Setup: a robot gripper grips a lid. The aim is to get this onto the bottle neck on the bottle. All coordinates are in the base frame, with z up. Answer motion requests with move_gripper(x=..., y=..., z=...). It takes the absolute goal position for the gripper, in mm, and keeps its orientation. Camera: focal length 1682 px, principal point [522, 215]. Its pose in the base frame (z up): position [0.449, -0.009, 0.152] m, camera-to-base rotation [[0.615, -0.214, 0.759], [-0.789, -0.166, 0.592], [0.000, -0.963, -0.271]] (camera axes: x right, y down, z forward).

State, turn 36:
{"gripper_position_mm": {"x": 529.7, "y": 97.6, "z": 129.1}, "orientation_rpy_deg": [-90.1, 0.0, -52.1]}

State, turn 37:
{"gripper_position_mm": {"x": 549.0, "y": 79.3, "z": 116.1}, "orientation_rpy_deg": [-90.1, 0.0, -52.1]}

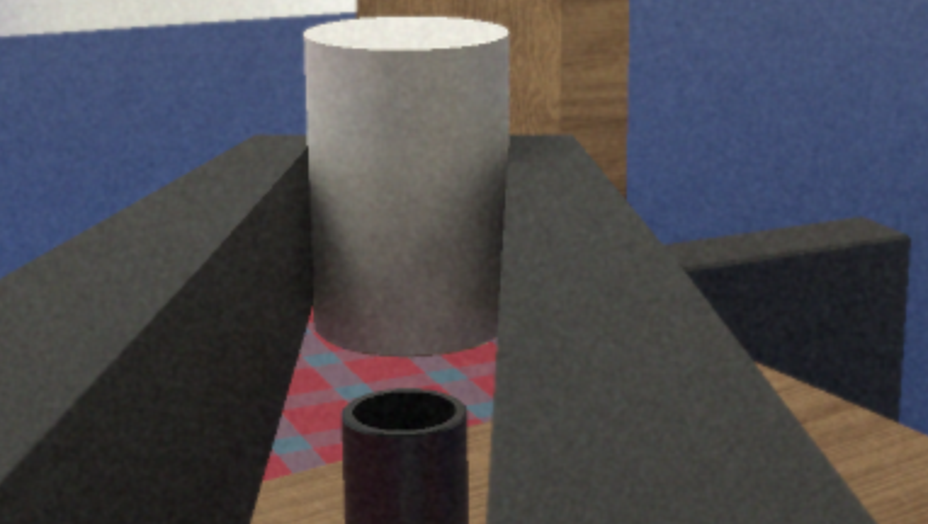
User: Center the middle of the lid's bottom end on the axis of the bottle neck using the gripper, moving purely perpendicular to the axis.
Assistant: move_gripper(x=552.3, y=83.3, z=116.1)
